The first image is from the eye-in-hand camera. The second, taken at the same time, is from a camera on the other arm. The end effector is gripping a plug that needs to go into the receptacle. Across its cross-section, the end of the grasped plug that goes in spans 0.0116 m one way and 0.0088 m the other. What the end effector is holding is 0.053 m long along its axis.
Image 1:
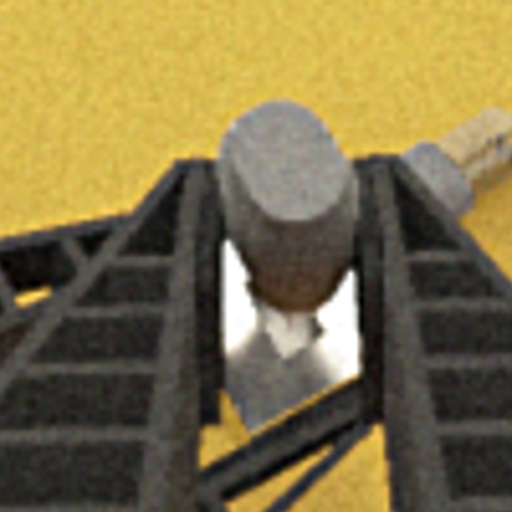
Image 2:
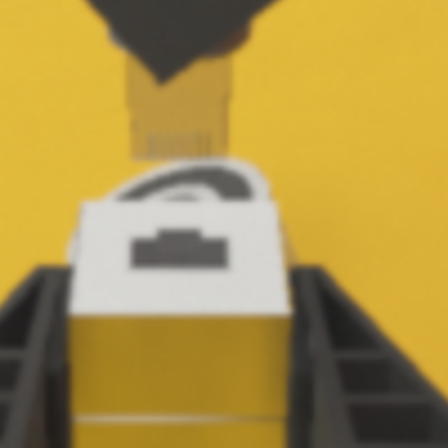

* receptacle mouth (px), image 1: [283, 308]
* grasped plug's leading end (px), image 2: [178, 146]
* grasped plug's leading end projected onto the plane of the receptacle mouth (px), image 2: [178, 252]
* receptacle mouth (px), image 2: [179, 252]
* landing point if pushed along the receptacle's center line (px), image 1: [283, 307]
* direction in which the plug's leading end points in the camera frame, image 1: [-0.01, 0.29, 0.96]
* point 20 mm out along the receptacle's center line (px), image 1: [292, 269]
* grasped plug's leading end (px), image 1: [289, 279]
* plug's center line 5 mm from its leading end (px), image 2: [178, 110]
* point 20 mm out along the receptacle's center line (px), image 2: [180, 109]
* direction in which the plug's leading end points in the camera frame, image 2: [0.00, 0.81, 0.58]
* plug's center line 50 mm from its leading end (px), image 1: [287, 169]
